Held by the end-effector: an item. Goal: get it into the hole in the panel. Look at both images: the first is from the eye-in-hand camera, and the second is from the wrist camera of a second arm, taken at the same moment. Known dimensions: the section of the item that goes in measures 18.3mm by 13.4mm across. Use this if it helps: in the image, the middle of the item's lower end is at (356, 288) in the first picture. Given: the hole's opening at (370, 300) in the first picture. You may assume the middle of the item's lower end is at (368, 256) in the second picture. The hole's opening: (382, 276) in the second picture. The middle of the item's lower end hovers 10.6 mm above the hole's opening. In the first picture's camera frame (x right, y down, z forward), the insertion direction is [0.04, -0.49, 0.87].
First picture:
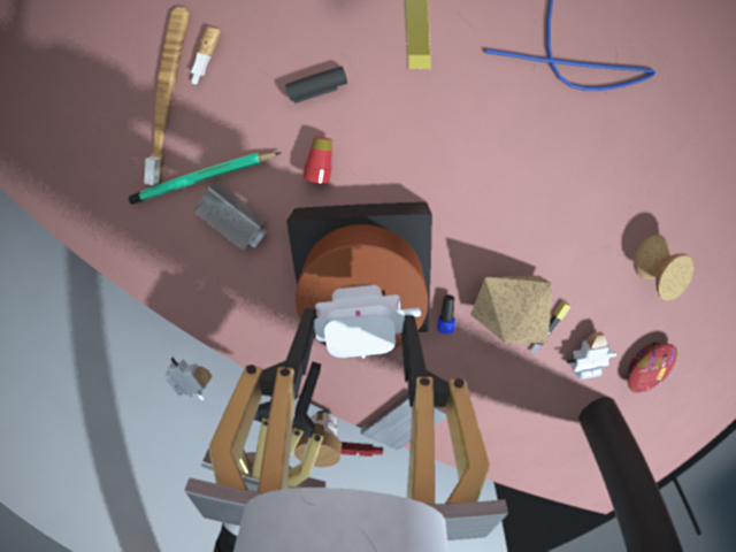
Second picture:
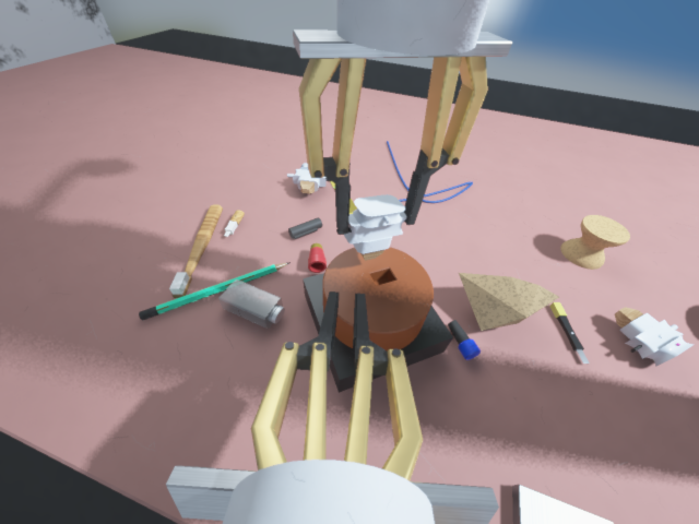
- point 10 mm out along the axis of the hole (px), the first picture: (370, 308)
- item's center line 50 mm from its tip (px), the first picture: (360, 336)
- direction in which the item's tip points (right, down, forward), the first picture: [-0.05, -0.44, 0.89]
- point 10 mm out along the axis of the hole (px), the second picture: (384, 268)
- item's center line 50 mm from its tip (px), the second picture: (379, 206)
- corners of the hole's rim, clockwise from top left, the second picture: (369, 273), (389, 267), (396, 279), (376, 285)
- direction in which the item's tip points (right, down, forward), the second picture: [-0.12, 0.72, 0.69]
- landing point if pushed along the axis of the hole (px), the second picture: (367, 265)
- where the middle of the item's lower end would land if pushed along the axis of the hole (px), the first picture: (357, 280)
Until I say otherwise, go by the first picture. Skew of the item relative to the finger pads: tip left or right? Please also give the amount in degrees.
left, 4.8 degrees
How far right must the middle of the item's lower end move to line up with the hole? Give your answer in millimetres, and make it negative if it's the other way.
9
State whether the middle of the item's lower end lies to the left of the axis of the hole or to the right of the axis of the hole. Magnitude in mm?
left, 9 mm
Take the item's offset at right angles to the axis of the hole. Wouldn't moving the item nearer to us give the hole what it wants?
No
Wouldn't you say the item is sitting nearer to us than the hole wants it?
Yes
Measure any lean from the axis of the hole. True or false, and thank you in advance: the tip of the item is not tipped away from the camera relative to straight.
False
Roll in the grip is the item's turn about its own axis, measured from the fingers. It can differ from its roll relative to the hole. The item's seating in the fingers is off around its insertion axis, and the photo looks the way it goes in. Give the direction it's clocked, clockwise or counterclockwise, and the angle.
counterclockwise, 8.5°
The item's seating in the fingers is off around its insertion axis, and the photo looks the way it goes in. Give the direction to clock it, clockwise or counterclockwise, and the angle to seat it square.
clockwise, 8.5°
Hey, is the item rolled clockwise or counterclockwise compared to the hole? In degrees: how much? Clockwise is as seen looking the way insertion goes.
counterclockwise, 1.8 degrees
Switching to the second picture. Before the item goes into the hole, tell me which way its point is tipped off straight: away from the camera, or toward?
Toward
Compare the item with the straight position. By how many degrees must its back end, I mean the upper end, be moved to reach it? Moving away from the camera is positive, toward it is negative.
-4.8°
